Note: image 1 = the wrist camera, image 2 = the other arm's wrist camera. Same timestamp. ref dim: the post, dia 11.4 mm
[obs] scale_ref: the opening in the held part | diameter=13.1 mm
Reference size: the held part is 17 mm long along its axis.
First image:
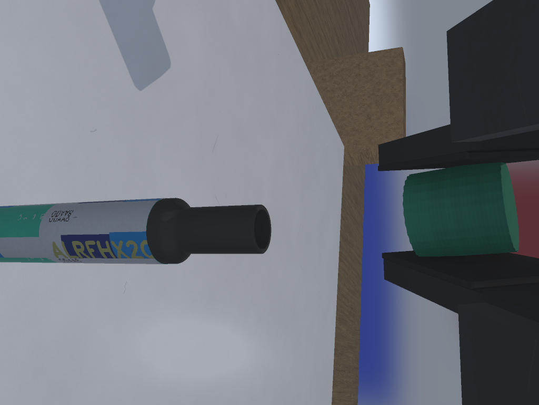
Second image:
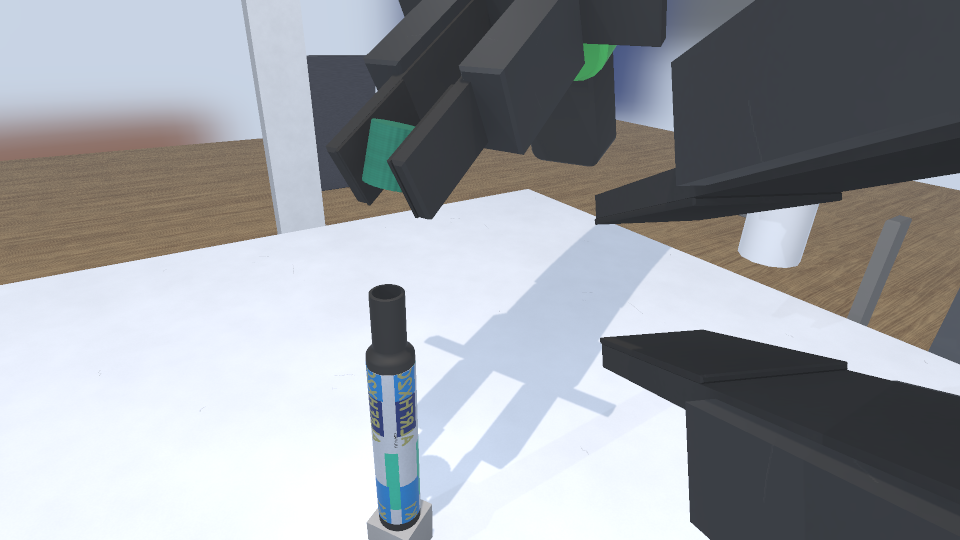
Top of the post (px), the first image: [262, 229]
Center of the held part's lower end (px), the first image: [417, 215]
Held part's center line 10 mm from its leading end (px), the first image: [470, 209]
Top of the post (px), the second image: [386, 292]
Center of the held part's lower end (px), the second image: [391, 184]
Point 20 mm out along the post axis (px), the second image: [383, 232]
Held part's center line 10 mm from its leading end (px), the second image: [397, 149]
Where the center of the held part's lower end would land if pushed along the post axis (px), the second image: [397, 291]
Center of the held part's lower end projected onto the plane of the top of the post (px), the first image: [258, 220]
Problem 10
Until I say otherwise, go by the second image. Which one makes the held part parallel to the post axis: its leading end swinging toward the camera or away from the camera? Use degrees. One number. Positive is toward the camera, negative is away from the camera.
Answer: -5
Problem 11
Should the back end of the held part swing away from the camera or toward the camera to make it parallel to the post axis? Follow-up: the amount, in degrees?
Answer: 5° toward
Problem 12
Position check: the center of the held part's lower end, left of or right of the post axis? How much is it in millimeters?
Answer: 3 mm right
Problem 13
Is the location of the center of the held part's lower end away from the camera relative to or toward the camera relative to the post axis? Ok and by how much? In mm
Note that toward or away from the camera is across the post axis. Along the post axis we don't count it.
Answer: 0 mm
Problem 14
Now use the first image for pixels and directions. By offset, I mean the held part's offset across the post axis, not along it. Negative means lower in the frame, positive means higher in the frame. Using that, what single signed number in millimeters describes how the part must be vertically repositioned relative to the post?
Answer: -2 mm
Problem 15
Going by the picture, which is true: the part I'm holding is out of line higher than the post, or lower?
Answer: higher
